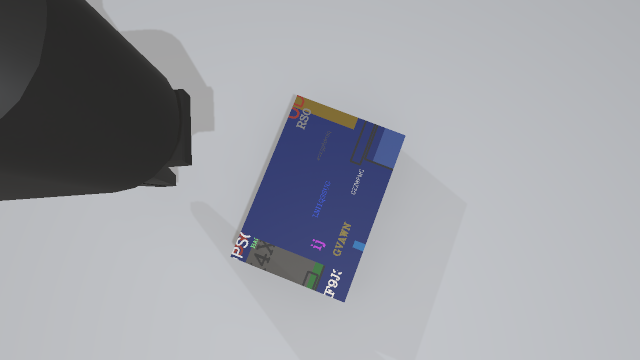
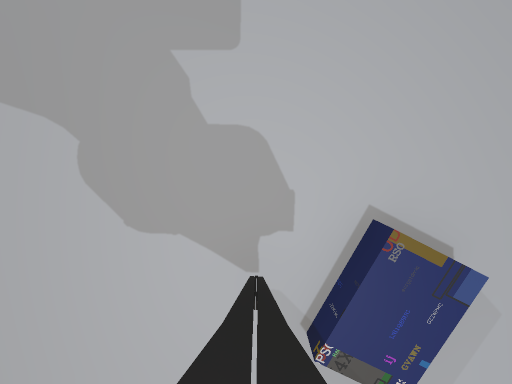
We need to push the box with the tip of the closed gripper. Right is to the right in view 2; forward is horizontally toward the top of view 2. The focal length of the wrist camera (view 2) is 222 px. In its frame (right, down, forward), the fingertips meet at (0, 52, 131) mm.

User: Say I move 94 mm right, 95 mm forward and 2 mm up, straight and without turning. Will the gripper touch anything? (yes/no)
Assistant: no
